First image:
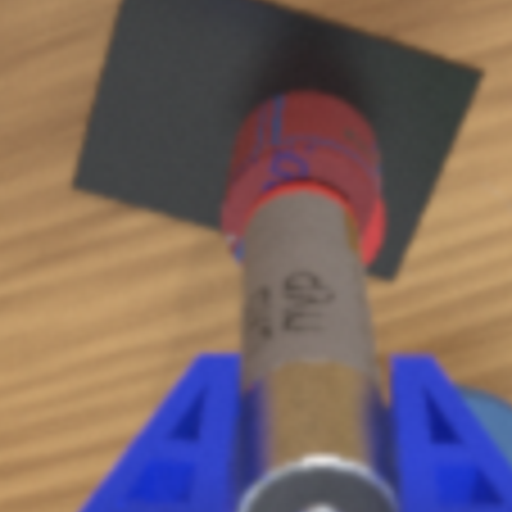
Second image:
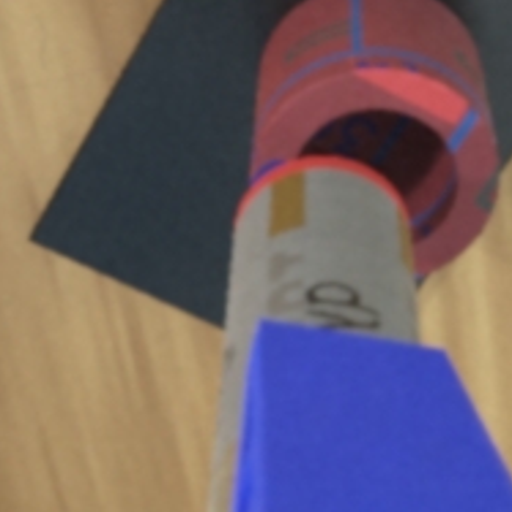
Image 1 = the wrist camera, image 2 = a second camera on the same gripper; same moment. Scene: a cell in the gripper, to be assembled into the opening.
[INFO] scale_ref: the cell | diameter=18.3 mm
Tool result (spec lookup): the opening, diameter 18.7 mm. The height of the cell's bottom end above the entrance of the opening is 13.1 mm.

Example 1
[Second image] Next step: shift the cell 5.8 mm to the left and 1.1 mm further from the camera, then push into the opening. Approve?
Not yet. That move goes the wrong way. Tilt the cell's rear end 3° further from the camera, pivoting on its tip. Shift the cell 5.8 mm to the right and 1.1 mm further from the camera. Then push it straight in.
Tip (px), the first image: [300, 232]
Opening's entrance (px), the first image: [303, 225]
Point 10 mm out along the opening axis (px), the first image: [302, 255]
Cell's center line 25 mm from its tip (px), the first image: [306, 321]
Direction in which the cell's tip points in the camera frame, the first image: [-0.04, -0.48, 0.88]
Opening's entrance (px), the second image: [375, 182]
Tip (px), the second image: [322, 233]
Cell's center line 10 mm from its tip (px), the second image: [322, 279]
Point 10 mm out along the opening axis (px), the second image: [377, 226]
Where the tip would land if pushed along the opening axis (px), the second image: [322, 175]
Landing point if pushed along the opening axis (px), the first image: [302, 194]
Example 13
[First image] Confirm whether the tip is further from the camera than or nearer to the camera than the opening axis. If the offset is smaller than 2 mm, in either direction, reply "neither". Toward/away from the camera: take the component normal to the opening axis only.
Nearer
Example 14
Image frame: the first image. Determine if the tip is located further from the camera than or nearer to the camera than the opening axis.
Nearer
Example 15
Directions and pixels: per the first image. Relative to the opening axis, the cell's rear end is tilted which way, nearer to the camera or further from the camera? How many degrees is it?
0°
